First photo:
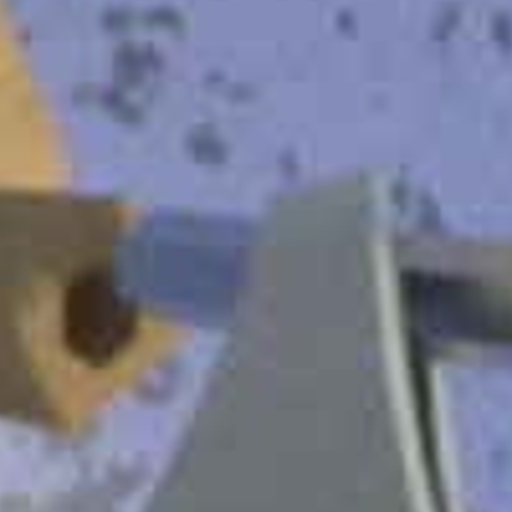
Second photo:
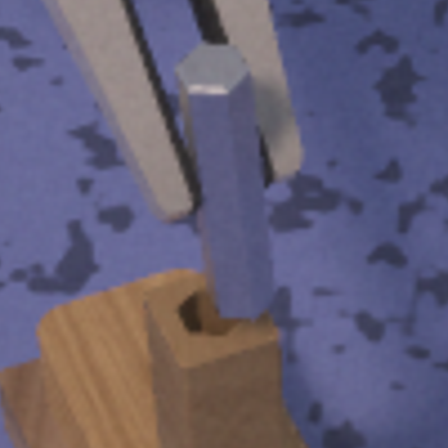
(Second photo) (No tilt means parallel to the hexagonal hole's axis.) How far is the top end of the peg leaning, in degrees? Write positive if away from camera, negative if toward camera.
-4°
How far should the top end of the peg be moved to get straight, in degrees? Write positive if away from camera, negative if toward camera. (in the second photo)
+4°
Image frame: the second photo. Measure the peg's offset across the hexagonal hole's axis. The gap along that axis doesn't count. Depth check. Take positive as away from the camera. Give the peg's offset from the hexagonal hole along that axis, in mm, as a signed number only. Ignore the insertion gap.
-2
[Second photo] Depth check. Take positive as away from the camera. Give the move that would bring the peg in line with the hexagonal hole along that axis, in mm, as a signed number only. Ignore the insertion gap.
+2
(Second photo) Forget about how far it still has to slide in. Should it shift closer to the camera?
No
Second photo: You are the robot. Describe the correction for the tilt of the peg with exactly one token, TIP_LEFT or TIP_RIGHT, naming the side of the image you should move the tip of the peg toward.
TIP_LEFT
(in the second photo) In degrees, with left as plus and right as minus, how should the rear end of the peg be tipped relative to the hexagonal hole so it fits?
-2°
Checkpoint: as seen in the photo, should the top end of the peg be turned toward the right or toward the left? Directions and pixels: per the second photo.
right
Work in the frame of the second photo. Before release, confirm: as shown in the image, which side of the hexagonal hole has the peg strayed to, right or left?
Right
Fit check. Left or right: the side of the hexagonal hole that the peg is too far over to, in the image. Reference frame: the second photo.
Right
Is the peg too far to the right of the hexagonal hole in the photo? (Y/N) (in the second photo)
Y
